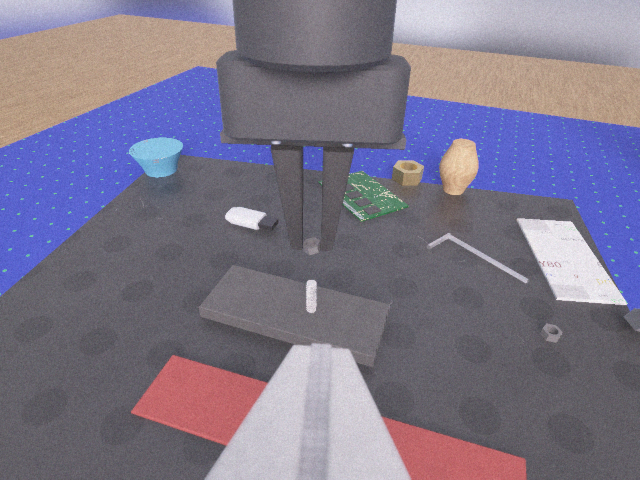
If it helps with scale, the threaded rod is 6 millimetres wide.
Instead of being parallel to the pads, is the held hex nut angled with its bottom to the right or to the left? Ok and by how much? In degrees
Hard to tell from this view: probably between 3° right and 31° right. A closer look or another angle would help.
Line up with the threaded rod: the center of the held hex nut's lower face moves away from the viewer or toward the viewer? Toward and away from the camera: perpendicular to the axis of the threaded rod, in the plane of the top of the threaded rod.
toward
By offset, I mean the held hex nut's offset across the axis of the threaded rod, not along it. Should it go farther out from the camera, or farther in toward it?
Farther in toward the camera, 19.6 mm.
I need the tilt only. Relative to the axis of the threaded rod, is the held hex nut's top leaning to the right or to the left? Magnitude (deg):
12° left
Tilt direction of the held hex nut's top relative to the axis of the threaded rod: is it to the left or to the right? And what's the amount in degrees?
12° left
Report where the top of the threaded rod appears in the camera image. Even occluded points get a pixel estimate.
(311, 282)
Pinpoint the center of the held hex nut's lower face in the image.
(312, 249)
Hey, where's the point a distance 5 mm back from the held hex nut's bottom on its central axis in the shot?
(311, 243)
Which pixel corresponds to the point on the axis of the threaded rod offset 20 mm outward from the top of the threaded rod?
(311, 255)
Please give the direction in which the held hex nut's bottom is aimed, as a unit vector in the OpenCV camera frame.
[0.19, 0.78, 0.60]
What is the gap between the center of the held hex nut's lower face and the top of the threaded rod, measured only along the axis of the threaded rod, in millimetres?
8.9
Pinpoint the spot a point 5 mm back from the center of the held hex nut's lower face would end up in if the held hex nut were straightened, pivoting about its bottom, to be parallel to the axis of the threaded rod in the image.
(312, 242)
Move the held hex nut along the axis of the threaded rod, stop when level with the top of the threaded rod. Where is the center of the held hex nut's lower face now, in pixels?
(312, 261)
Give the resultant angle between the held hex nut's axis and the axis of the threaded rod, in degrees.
12
